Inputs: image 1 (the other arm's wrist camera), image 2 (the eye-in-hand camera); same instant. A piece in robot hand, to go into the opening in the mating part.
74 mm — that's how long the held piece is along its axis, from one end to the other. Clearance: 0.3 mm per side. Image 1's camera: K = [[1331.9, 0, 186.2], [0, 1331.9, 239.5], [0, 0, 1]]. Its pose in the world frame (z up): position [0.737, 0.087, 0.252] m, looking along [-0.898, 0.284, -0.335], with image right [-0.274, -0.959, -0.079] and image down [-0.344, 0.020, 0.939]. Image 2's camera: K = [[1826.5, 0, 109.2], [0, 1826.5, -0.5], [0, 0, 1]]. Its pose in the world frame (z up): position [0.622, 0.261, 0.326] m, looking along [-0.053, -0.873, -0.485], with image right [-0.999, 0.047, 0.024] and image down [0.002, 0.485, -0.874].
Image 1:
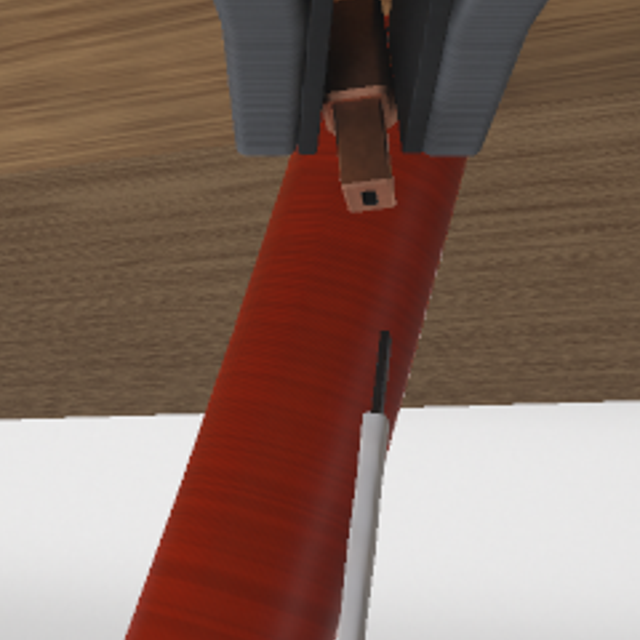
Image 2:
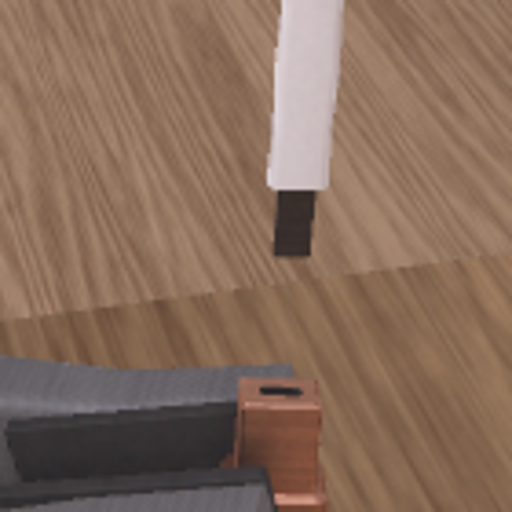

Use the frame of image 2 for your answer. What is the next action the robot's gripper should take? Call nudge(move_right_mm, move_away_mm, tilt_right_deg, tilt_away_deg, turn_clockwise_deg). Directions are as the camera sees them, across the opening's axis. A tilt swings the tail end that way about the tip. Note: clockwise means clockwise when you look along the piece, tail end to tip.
nudge(0.1, 0.0, 0, 13, 0)
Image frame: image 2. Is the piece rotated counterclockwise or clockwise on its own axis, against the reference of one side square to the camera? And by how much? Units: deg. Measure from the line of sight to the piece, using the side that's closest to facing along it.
Unclear from this view: somewhere between 3.0° clockwise and 40.0° counterclockwise. A closer look or another angle would help.
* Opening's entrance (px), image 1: (369, 198)
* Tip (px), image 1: (386, 335)
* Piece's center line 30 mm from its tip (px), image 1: (355, 608)
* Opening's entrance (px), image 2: (280, 391)
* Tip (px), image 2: (291, 254)
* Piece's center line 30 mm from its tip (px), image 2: (311, 17)
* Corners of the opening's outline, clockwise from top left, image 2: (259, 386), (300, 387), (302, 395), (260, 394)
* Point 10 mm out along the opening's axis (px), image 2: (287, 310)
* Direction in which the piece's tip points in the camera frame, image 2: [-0.01, 0.83, 0.55]
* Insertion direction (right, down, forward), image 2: [-0.04, 0.93, 0.36]
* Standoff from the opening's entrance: 17 mm
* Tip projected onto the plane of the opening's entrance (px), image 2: (279, 390)
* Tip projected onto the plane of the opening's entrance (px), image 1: (369, 197)
